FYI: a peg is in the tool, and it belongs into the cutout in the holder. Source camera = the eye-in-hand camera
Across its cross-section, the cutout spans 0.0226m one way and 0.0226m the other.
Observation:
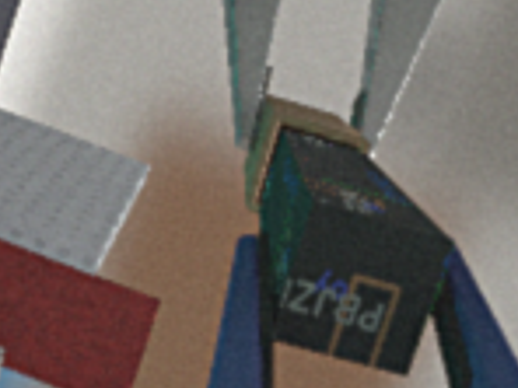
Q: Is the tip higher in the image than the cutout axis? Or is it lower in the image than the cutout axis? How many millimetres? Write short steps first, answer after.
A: Tip at [312, 183], cutout at [307, 174]
Gap along the axis ≈ 14.1 mm
Pushed straight in, it lands at [307, 174]
Its miss has a component of 0.0 px down in the image
Scale that way ≈ 3.64 px/mm
Offset = 0.0 / 3.64 = 0.0 mm
Final answer: 0.0 mm
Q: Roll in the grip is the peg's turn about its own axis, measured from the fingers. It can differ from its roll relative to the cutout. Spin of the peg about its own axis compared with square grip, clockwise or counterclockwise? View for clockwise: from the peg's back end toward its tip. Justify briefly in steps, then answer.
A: Across its tip, its midline runs from [270, 170] to [353, 195]
Square in the fingers, that would run from [268, 183] to [355, 183]
So it's rolled about 16° clockwise
Final answer: clockwise
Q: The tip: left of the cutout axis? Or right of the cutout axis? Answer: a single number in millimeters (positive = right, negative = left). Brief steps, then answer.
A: Tip at [312, 183], cutout at [307, 174]
Gap along the axis ≈ 14.1 mm
Pushed straight in, it lands at [307, 174]
Its miss has a component of 0.1 px left
Scale that way ≈ 3.68 px/mm
Offset = 0.1 / 3.68 = 0.0 mm
Final answer: 0.0
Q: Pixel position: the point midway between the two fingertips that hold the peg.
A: [344, 247]
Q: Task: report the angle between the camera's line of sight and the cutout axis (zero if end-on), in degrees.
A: 10 degrees
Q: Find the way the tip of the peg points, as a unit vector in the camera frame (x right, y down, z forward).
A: [0.00, -0.19, 0.98]
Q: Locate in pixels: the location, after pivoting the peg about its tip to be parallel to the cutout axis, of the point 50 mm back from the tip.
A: [331, 222]
